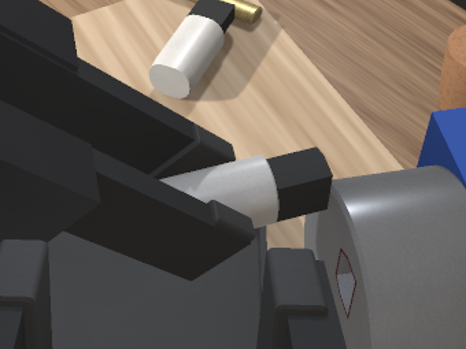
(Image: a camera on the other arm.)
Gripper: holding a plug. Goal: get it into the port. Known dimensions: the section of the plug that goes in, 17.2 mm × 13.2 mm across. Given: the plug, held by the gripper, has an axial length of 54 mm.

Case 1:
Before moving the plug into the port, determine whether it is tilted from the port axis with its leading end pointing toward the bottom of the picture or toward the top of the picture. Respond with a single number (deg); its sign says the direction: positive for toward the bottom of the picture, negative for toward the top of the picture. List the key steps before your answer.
Leading end at [322, 175]
30 mm back along its center line: [226, 199]
If it were straight, that would be at [224, 189]
The difference has a component of 10.2 px toward the bottom of the picture
At about 3.38 px/mm, that's 10.2 / 3.38 = 3.0 mm
Its rear end leans asin(3.0 / 30) = 6° that way, so its leading end points toward the top of the picture
So: -6

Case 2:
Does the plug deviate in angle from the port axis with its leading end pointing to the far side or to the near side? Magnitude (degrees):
far side, 1°

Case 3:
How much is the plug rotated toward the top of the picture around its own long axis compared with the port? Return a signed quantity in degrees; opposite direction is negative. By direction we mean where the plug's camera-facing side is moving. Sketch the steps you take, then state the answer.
Across its leading end, its midline runs from [315, 158] to [330, 192]
Matched to the port, that would run from [315, 160] to [330, 191]
So it's rolled about 5° toward the bottom of the picture
So: -5

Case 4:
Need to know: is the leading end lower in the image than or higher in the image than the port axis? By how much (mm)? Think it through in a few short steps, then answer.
Leading end at [322, 175], port at [345, 280]
Gap along the axis ≈ 2.9 mm
Pushed straight in, it lands at [332, 174]
Its miss has a component of 107.4 px toward the top of the picture
Scale that way ≈ 3.32 px/mm
Offset = 107.4 / 3.32 = 32.3 mm
So: higher, 32.3 mm

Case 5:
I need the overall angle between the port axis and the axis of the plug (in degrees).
6°

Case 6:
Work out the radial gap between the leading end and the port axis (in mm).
32.4 mm
